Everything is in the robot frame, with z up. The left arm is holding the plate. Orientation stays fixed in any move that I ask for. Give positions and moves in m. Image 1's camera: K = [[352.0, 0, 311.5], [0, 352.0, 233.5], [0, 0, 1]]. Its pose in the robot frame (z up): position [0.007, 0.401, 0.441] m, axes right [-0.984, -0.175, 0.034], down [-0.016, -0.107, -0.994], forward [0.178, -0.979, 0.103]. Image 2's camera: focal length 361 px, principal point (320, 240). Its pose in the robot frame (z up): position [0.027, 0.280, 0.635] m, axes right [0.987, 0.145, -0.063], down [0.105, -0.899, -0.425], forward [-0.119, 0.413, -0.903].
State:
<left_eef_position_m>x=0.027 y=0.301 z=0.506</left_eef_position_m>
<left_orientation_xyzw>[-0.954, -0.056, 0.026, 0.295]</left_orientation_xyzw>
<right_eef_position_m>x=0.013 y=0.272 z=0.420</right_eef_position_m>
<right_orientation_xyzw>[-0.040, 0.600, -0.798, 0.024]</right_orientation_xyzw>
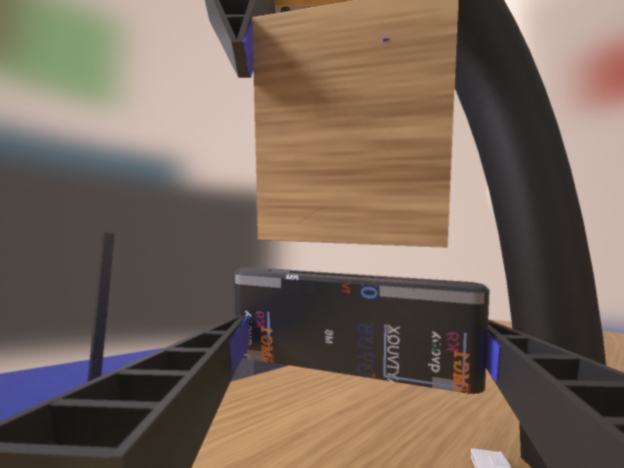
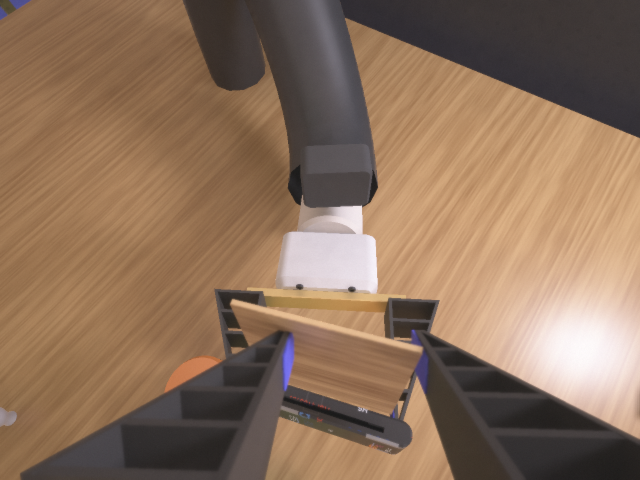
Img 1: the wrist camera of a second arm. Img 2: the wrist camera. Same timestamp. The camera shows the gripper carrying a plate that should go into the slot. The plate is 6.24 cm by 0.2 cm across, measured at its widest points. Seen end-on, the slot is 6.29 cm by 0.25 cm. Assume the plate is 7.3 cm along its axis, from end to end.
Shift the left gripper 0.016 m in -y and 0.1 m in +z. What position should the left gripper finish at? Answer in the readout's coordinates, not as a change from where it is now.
x=0.027 y=0.285 z=0.606
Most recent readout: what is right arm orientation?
[-0.040, 0.600, -0.798, 0.024]
